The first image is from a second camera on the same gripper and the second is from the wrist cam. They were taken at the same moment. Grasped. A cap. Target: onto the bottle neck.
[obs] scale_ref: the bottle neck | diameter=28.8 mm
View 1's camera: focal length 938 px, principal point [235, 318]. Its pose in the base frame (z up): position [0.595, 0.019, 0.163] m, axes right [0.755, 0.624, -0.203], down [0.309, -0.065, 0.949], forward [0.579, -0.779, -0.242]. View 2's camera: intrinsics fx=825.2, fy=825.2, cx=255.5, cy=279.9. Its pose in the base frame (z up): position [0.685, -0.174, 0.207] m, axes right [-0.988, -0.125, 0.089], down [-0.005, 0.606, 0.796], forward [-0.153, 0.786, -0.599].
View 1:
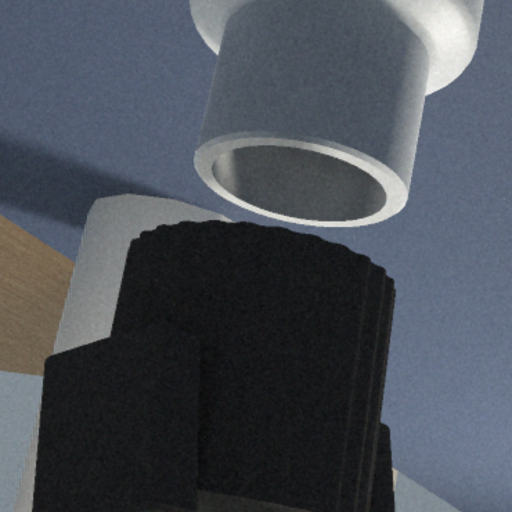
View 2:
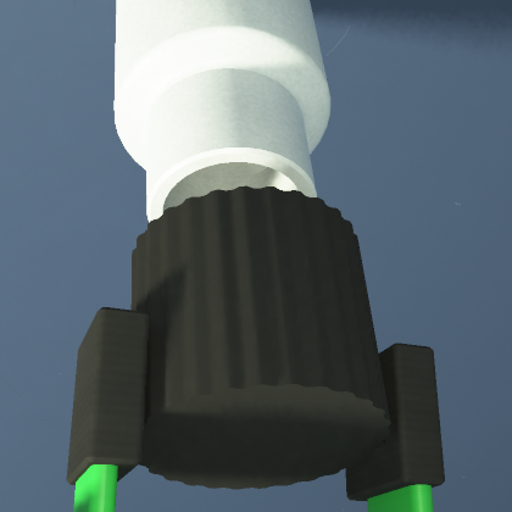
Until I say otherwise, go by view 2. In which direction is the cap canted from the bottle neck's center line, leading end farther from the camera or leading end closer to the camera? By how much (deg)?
3° closer
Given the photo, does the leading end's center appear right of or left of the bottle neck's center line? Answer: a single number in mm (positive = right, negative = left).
1.3
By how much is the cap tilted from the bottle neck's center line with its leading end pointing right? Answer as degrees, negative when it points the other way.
1
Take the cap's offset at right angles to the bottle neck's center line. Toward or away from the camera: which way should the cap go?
Away from the camera
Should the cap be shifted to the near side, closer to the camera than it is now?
No
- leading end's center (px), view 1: [260, 275]
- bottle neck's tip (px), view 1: [298, 186]
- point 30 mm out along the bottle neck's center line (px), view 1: [253, 406]
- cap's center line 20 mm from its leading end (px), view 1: [236, 424]
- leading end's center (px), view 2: [245, 259]
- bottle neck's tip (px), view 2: [232, 212]
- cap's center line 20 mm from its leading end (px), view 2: [255, 373]
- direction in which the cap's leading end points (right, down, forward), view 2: [-0.07, -0.83, 0.55]
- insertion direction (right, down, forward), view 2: [-0.09, -0.80, 0.60]
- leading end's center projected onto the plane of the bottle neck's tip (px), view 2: [239, 200]
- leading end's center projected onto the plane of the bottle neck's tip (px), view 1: [279, 187]
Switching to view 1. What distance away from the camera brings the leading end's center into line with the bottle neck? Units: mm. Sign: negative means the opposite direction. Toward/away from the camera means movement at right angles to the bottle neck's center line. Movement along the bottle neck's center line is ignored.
-1.8
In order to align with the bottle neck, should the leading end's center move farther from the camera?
no
